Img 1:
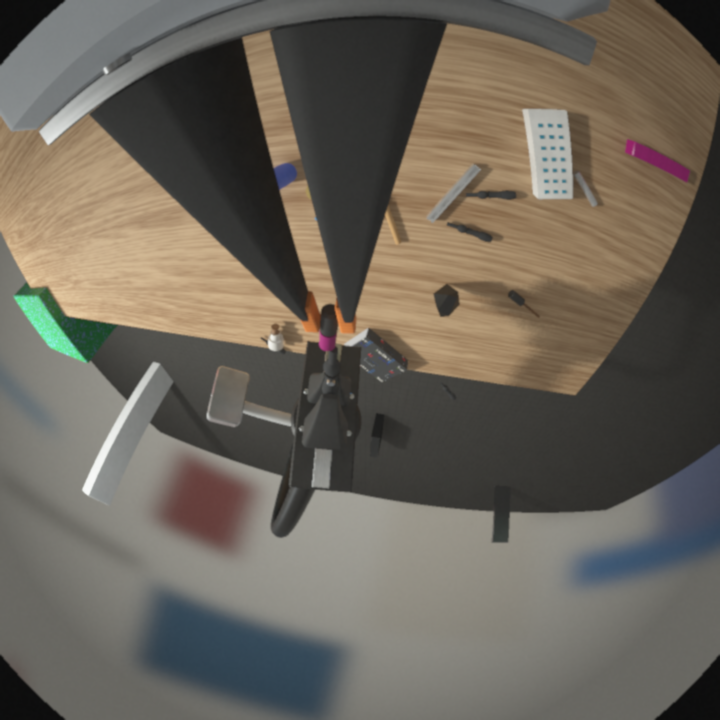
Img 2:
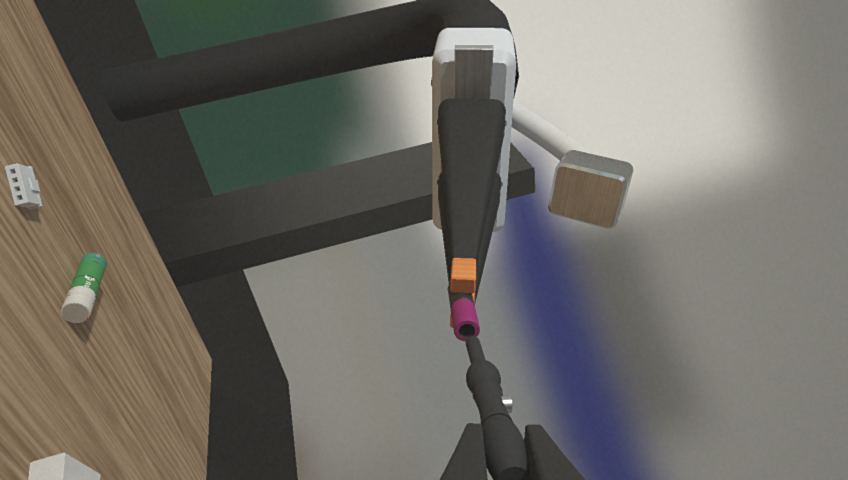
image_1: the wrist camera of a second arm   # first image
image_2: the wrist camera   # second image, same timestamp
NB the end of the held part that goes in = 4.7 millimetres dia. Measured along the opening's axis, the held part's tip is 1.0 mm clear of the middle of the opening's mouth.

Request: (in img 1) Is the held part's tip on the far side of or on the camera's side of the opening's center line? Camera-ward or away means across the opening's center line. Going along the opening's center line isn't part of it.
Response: Camera's side

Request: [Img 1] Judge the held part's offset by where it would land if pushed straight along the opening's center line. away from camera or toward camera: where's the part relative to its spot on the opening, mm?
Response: toward camera, 2 mm
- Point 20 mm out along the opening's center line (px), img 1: (325, 361)

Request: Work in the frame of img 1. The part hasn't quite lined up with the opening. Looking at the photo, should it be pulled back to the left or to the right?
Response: It should be pulled back to the left.

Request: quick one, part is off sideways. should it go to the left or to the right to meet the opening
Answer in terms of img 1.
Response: to the left
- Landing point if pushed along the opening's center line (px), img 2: (472, 340)
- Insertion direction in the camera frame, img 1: [0.15, -0.45, -0.88]
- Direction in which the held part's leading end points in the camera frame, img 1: [0.12, -0.51, -0.85]
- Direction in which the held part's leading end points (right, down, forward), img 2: [-0.10, -0.42, 0.90]
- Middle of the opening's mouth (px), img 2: (467, 331)
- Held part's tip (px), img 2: (472, 342)
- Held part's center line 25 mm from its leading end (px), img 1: (331, 372)
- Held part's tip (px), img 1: (333, 349)
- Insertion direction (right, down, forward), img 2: [-0.03, -0.40, 0.92]
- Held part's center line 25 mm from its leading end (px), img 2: (487, 393)

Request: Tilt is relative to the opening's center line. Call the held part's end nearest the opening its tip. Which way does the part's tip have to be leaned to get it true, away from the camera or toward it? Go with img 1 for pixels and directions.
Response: Toward

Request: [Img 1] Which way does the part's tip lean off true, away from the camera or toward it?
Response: Away
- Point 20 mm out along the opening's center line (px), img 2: (474, 368)
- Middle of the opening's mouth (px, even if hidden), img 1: (327, 344)
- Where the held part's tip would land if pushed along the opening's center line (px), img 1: (333, 348)

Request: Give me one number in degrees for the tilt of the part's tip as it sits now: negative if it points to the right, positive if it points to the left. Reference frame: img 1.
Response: +1.5°
